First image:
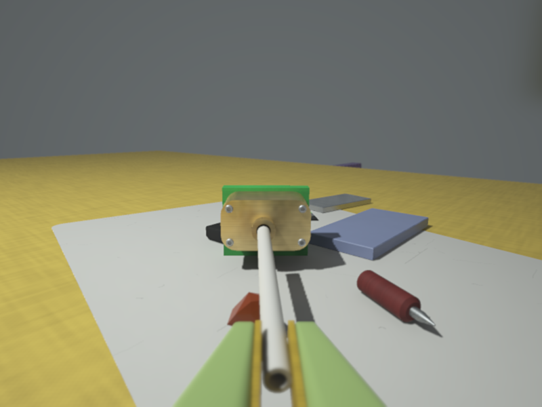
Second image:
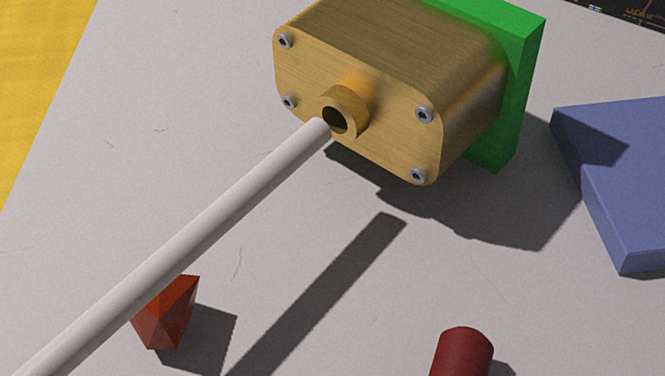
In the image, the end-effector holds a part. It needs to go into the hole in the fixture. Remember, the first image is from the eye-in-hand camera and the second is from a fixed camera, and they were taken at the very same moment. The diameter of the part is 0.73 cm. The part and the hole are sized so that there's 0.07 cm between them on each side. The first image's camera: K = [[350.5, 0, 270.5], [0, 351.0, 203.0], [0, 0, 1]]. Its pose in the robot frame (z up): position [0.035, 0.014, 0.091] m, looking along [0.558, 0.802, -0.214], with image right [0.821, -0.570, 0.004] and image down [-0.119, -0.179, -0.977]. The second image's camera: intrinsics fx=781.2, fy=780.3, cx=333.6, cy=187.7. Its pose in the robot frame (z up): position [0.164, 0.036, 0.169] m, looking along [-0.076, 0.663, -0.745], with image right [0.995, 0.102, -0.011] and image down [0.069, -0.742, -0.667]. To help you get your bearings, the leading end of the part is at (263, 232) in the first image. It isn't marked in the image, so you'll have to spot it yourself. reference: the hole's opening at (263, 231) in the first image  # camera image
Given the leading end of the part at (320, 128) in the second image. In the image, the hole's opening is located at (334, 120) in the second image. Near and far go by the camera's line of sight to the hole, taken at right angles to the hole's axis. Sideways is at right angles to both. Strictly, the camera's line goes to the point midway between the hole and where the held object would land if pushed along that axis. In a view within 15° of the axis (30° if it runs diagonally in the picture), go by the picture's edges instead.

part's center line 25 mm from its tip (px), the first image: (264, 246)
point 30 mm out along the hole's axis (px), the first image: (263, 247)
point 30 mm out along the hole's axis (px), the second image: (255, 186)
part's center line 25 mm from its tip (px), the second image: (255, 185)
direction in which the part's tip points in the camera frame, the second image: [0.61, -0.59, 0.53]
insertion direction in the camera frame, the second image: [0.64, -0.58, 0.51]
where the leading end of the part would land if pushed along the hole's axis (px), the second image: (334, 117)
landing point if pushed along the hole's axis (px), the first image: (263, 229)

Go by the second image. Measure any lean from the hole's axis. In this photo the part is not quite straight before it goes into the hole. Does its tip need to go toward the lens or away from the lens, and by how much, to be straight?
Toward the lens, 2°

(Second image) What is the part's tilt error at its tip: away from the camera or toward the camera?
The tip is off by 2° away from the camera.

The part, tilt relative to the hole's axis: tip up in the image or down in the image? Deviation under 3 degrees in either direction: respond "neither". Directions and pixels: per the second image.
neither

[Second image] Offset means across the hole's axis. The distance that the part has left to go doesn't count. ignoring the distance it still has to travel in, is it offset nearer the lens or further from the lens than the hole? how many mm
nearer the lens, 1 mm

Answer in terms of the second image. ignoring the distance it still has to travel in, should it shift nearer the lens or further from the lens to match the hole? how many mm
further from the lens, 1 mm
